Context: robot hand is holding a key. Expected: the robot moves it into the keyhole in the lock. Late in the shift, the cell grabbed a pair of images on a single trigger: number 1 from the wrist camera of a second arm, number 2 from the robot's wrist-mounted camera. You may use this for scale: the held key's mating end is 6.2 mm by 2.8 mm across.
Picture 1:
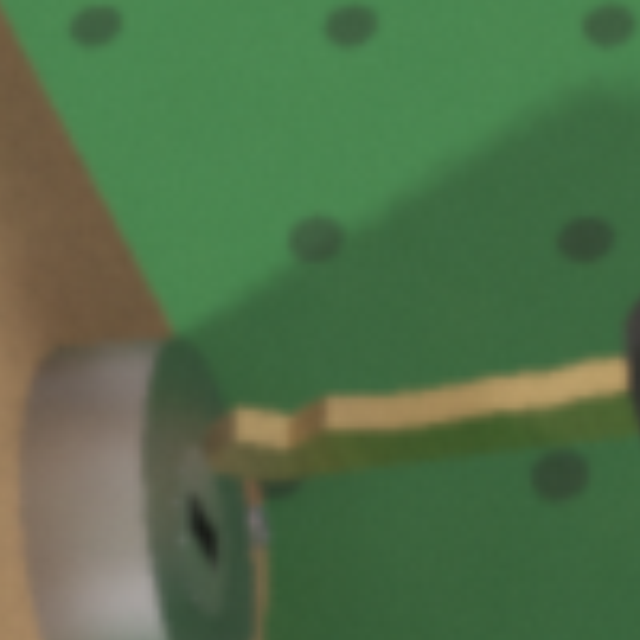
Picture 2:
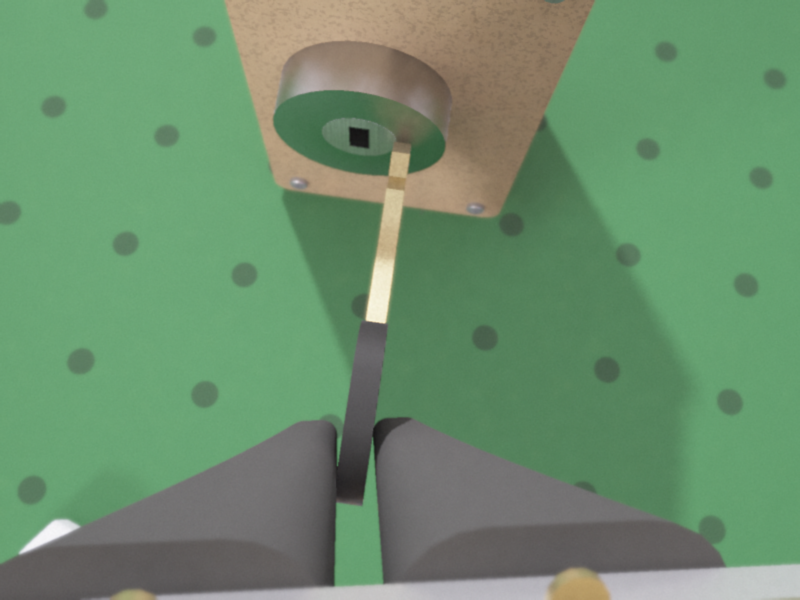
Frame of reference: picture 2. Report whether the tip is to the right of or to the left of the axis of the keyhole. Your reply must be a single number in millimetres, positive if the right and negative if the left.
+7
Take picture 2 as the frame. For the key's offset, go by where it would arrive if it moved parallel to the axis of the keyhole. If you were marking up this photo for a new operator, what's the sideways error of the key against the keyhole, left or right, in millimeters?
Right, 7 mm
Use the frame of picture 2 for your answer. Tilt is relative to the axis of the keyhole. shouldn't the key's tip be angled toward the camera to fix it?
yes
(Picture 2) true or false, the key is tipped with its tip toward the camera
false
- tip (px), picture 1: (210, 449)
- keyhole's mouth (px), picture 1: (202, 531)
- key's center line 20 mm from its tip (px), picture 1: (478, 416)
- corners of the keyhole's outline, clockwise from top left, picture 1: (190, 487), (217, 534), (215, 574), (188, 528)
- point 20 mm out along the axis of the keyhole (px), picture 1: (479, 504)
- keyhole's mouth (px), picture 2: (359, 137)
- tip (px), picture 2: (402, 145)
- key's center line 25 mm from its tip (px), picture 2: (380, 289)
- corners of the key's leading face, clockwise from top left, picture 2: (394, 141), (411, 144), (410, 149), (393, 147)
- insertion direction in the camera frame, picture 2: [0.13, -0.95, 0.27]
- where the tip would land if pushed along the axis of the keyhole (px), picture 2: (402, 144)
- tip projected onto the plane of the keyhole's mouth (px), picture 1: (207, 449)
